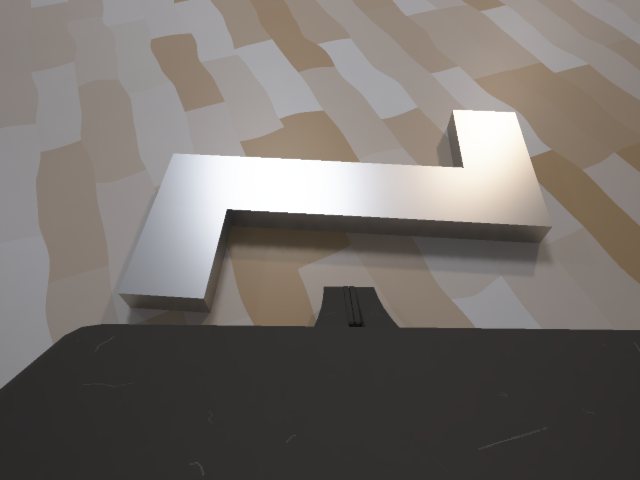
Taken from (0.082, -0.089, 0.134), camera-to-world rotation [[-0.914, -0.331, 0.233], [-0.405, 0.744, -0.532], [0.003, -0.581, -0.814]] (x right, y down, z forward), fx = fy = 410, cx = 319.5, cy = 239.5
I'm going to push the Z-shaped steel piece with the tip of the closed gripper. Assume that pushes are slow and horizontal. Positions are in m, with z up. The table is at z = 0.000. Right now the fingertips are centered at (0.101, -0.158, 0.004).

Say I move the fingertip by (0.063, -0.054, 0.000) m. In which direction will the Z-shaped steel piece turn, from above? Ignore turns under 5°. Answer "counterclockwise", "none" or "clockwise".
clockwise

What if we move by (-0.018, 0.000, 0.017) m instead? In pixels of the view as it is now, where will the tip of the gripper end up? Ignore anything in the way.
(405, 285)

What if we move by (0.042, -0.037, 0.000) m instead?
(289, 187)
